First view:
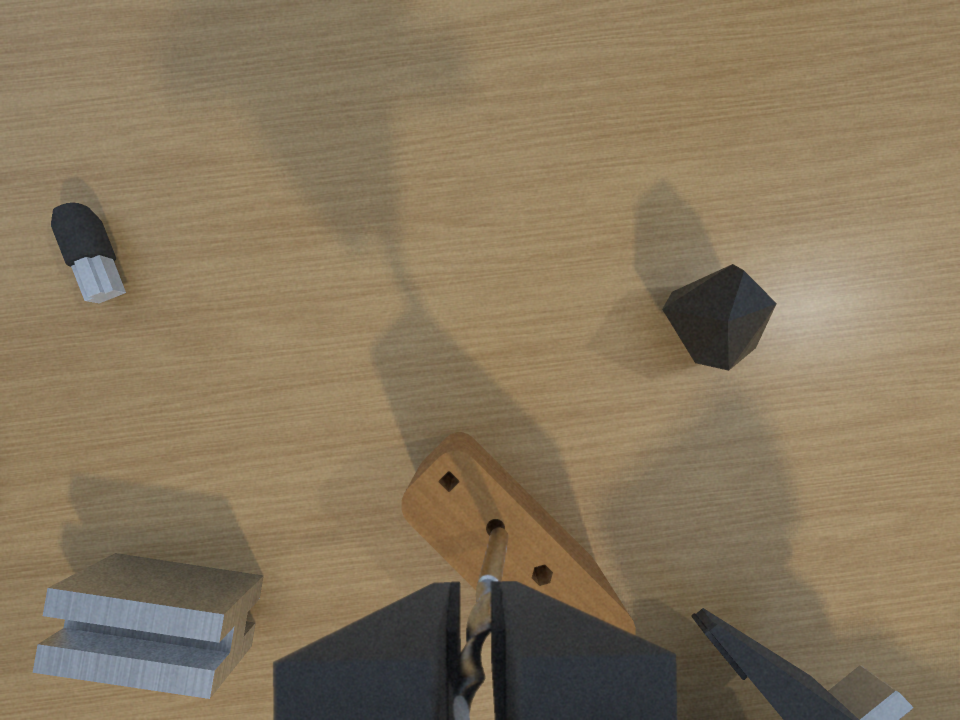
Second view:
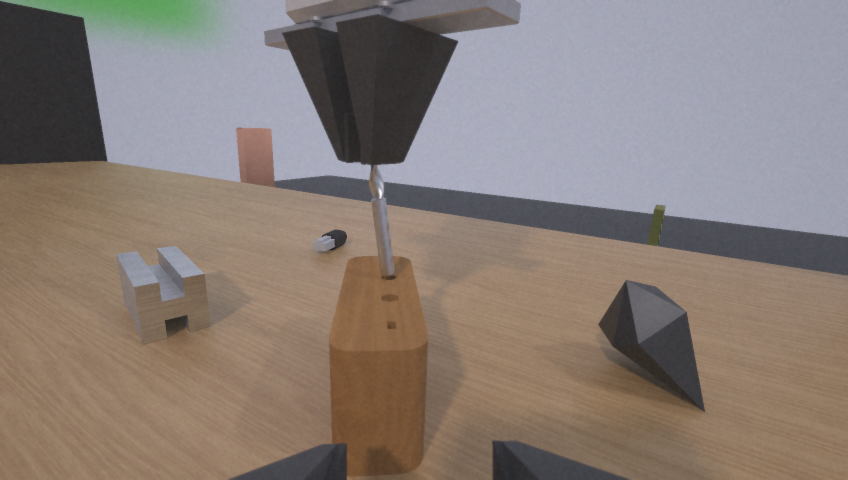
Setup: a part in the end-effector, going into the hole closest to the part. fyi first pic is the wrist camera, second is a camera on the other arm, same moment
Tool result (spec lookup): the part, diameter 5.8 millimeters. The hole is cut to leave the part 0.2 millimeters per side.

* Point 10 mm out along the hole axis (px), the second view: x=389, y=254
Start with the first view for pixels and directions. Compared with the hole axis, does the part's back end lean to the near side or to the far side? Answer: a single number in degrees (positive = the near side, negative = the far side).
-0.9
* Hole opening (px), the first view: x=495, y=528
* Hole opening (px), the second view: x=388, y=277
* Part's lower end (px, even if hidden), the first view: x=499, y=535
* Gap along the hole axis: 2 mm
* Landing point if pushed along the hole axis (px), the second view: x=387, y=279
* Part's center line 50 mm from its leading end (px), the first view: x=477, y=636
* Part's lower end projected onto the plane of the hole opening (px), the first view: x=499, y=533
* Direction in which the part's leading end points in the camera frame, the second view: [0.10, 0.97, 0.20]
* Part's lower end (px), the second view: x=387, y=274
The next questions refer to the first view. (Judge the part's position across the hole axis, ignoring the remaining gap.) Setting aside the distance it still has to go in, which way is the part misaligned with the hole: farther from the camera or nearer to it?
Farther
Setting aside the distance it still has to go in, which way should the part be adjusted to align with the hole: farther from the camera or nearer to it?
Nearer
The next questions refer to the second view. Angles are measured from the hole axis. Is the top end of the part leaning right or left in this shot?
Left.
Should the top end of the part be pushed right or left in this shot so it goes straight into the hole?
Right.
